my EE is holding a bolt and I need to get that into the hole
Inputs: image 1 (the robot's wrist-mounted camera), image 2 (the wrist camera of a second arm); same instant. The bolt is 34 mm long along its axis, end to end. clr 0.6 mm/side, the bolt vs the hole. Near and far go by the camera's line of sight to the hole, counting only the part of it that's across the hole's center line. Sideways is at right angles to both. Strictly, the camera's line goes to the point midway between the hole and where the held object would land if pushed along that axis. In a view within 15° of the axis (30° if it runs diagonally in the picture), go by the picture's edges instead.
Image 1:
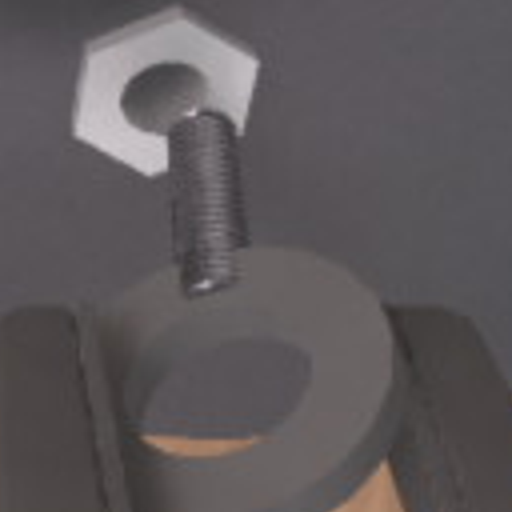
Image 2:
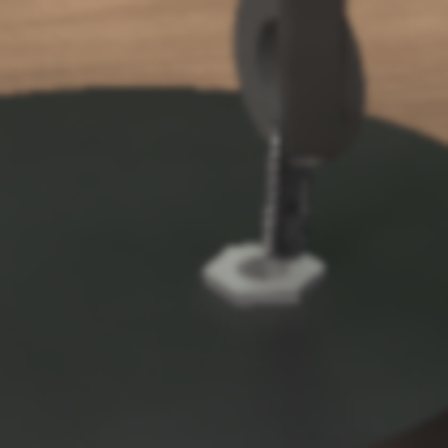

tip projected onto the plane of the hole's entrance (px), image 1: (200, 129)

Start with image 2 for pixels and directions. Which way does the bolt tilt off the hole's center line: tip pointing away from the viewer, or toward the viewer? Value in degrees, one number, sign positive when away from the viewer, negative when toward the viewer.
+8
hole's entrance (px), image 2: (263, 268)

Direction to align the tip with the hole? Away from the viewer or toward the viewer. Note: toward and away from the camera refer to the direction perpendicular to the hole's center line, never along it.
toward

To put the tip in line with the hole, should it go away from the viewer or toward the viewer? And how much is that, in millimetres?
3.0 mm toward
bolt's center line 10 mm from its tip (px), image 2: (289, 175)
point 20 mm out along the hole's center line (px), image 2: (260, 100)
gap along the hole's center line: 0.5 mm

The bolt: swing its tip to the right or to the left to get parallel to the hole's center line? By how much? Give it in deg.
4° right
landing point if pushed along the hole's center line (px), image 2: (284, 255)
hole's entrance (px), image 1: (165, 98)
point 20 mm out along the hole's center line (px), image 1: (232, 299)
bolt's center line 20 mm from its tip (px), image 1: (221, 350)
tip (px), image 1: (202, 134)
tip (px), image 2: (283, 251)

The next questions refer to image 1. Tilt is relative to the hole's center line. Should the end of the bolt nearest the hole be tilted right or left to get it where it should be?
left

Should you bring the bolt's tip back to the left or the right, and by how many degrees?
The left, 9°
